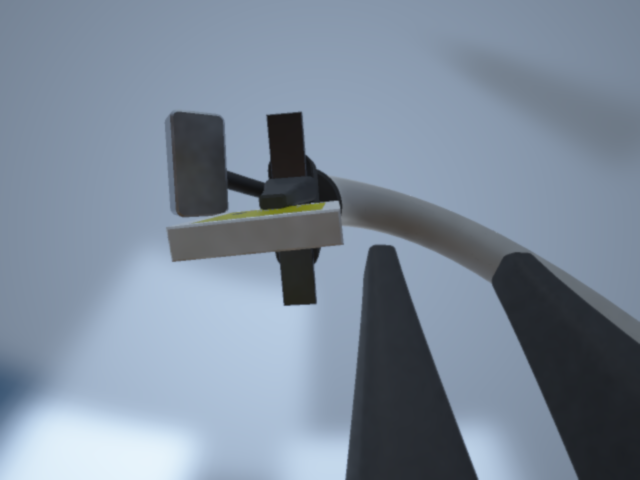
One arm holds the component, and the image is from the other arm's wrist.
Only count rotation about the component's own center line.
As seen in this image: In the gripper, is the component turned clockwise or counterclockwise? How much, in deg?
counterclockwise, 2 degrees
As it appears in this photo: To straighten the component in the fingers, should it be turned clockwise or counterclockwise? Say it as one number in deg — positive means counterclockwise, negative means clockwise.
-2
